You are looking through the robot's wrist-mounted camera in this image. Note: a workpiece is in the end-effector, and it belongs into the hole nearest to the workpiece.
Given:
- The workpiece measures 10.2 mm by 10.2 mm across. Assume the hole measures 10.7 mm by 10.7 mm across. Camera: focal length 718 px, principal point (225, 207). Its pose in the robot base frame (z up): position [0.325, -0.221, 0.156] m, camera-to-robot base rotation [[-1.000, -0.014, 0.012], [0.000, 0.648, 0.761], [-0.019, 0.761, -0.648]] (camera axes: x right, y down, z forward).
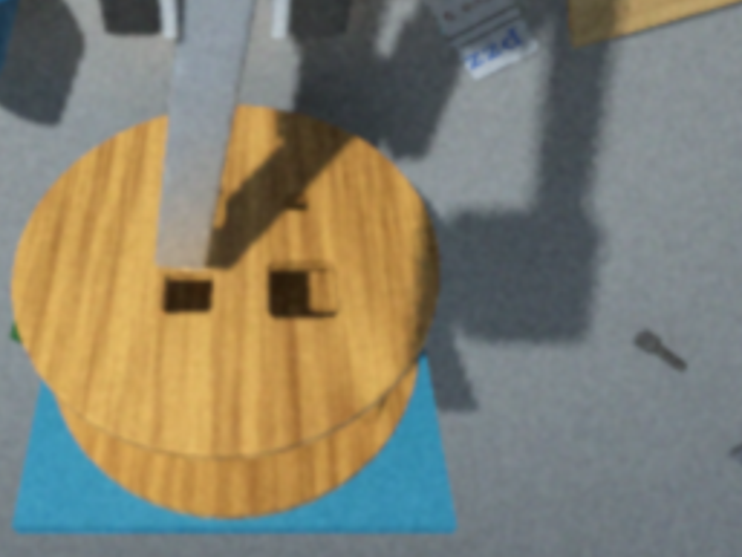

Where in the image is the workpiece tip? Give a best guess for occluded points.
(180, 248)
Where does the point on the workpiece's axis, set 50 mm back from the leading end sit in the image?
(208, 51)
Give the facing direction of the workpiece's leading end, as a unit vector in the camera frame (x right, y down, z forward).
[-0.13, 0.63, 0.77]
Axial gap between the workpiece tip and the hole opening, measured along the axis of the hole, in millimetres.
14.9 mm
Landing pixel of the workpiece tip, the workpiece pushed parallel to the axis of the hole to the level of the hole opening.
(188, 289)
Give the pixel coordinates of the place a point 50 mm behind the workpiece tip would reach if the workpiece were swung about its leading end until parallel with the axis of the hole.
(143, 45)
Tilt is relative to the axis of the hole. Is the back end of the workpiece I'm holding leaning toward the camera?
Yes.
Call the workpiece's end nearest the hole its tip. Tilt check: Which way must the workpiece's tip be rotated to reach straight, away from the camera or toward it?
The tip must be rotated 3.4° toward the camera.
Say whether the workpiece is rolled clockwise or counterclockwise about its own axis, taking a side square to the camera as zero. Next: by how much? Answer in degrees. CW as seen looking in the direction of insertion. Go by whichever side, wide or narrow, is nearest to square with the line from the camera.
Counterclockwise, 4.3°
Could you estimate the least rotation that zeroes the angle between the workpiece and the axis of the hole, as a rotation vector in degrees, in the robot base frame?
[1, 0, 11]
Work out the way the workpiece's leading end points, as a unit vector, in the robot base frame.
[0.13, 0.99, -0.02]
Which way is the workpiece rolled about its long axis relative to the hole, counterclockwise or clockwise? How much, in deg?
Counterclockwise, 1.1°
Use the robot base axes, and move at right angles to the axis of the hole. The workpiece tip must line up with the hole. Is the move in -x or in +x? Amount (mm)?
+x, 0.1 mm
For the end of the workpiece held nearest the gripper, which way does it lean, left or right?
right
